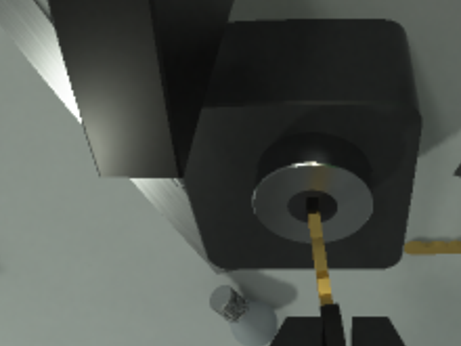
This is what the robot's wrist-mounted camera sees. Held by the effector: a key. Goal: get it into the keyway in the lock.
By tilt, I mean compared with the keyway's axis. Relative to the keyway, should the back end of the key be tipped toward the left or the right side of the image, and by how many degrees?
Toward the left side, 8 degrees

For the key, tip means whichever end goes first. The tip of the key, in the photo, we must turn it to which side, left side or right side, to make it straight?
right

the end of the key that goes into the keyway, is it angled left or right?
left

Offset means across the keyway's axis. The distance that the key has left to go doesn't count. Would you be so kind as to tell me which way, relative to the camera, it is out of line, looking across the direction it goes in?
Away from the camera

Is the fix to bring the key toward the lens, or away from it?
Toward the lens, 2 mm.
